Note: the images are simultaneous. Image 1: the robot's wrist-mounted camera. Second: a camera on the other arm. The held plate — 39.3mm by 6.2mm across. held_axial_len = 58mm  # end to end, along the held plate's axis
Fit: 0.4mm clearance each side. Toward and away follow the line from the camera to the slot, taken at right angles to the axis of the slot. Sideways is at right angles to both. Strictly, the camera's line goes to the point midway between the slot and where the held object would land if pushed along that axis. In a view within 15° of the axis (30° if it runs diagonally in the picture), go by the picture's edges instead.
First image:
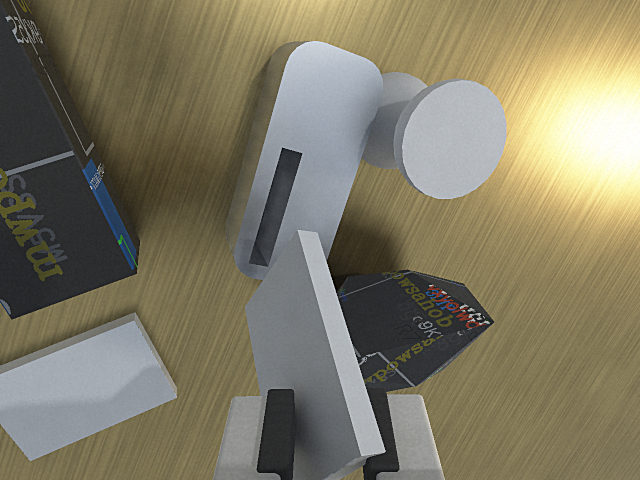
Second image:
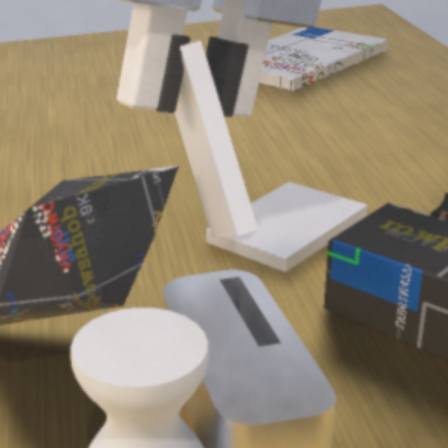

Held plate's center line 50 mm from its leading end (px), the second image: (188, 83)
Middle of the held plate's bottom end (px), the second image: (234, 235)
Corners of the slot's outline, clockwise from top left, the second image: (219, 279), (239, 276), (281, 343), (258, 346)
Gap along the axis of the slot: 19.6 mm
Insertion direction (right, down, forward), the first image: [-0.30, -0.36, 0.89]
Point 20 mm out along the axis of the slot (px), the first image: (289, 230)
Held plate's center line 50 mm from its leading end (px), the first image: (318, 444)

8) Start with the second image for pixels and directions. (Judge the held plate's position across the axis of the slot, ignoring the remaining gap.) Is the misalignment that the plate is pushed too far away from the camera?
Yes

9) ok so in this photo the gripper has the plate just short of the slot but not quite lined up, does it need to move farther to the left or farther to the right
farther to the right
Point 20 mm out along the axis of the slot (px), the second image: (249, 253)
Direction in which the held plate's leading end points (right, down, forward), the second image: [0.29, 0.96, 0.01]
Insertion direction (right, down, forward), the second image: [0.09, 0.87, 0.49]
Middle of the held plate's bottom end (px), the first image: (278, 272)
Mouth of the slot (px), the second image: (248, 309)

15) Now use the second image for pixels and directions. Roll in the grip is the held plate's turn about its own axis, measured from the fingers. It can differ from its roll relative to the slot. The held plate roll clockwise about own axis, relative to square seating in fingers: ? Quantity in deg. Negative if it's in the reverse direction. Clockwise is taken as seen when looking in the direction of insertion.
29
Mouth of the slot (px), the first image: (274, 209)
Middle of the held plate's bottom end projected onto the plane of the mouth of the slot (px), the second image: (233, 288)
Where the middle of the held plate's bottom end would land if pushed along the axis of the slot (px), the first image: (265, 247)

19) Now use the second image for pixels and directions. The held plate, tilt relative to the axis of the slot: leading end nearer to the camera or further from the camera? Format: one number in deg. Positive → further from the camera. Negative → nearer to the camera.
-26

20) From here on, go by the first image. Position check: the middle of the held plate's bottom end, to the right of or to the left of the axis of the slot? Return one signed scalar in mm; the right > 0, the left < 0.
-9.1

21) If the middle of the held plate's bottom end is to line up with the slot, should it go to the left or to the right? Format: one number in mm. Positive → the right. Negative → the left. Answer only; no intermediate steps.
9.1

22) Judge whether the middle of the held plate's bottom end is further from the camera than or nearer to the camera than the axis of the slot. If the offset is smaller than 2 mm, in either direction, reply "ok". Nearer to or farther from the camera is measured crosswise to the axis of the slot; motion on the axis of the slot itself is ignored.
Further

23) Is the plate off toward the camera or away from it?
away
